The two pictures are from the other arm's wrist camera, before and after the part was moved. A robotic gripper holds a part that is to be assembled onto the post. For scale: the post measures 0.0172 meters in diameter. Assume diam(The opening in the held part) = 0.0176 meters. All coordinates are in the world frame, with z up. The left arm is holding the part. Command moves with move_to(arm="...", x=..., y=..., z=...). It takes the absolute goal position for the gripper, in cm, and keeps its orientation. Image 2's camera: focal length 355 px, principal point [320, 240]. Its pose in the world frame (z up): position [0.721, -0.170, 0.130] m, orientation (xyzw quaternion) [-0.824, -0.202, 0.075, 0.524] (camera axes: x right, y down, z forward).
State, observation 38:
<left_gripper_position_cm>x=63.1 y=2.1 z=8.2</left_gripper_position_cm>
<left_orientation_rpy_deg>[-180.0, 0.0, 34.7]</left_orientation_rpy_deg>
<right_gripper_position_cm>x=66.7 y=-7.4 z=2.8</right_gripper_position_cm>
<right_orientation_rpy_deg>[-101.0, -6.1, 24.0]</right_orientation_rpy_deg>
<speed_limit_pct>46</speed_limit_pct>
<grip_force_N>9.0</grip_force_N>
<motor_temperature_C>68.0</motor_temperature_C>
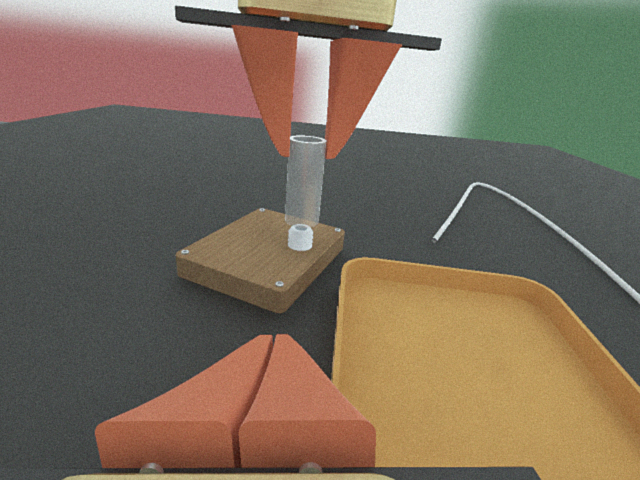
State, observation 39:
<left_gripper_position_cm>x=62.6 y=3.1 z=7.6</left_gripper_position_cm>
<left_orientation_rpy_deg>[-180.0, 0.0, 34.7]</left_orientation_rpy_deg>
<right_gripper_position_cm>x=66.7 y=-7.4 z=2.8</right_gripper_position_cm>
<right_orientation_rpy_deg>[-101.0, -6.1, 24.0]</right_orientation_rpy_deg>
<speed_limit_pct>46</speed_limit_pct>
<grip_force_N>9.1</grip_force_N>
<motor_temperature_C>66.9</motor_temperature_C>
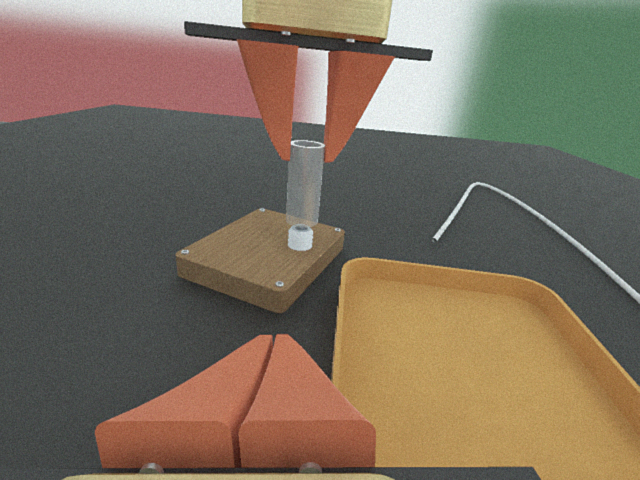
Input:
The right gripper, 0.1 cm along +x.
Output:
move_to(arm="right", x=66.8, y=-7.4, z=2.8)
